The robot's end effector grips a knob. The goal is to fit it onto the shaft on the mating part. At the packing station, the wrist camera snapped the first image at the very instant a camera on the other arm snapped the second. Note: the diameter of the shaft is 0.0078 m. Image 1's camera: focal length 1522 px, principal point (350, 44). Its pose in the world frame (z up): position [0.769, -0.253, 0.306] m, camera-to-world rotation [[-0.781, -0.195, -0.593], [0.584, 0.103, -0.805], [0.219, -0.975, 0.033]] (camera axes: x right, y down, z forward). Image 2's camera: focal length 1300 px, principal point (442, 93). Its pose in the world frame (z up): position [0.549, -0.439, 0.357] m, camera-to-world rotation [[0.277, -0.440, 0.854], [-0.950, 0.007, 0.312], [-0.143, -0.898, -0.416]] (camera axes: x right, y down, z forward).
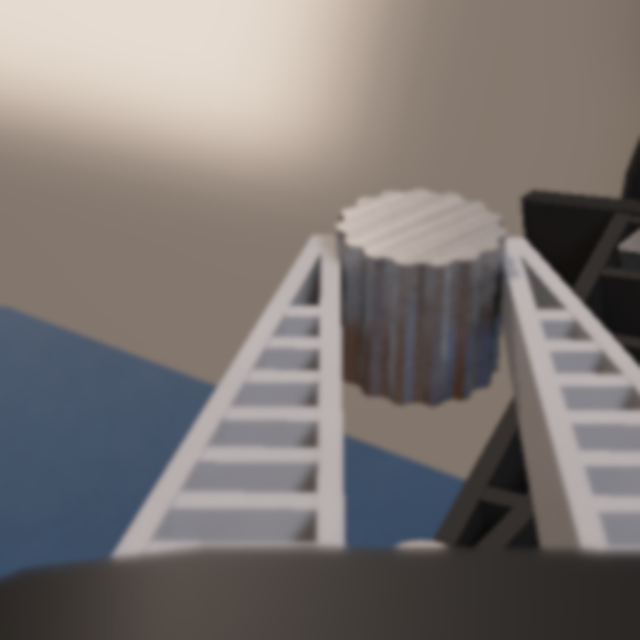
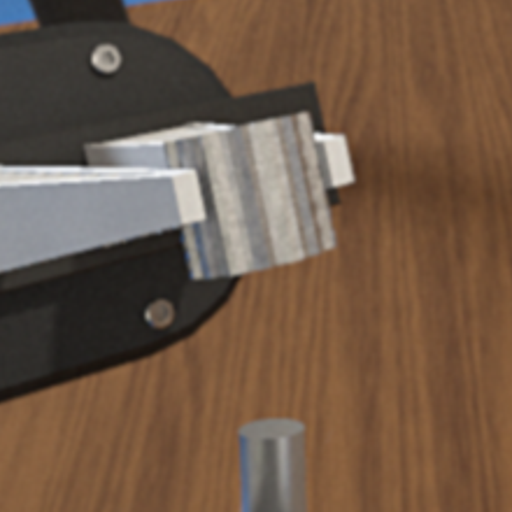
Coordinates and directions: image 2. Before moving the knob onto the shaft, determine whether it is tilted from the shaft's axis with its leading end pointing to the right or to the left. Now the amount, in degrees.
right, 10°

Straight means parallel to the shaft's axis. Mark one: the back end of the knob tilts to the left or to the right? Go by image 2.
left

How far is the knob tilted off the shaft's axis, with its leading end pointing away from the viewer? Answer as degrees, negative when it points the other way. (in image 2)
-4

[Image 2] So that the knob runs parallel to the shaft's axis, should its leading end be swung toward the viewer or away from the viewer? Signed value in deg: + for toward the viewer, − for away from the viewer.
-4

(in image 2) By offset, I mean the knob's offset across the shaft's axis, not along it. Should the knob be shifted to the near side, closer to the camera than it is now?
No

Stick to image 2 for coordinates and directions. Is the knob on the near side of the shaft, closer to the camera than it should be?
Yes

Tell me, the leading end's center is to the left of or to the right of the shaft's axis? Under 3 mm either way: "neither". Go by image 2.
neither
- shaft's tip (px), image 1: (417, 560)
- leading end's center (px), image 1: (416, 361)
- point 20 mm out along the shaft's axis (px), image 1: (399, 383)
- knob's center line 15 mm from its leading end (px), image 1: (421, 231)
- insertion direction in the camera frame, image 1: [0.10, 0.97, 0.20]
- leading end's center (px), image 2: (264, 260)
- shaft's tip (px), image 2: (271, 428)
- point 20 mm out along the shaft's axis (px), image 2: (266, 261)
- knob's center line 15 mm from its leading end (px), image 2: (237, 132)
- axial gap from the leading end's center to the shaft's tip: 20.9 mm
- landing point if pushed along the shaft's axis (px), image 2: (270, 438)
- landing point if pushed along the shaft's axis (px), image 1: (434, 542)
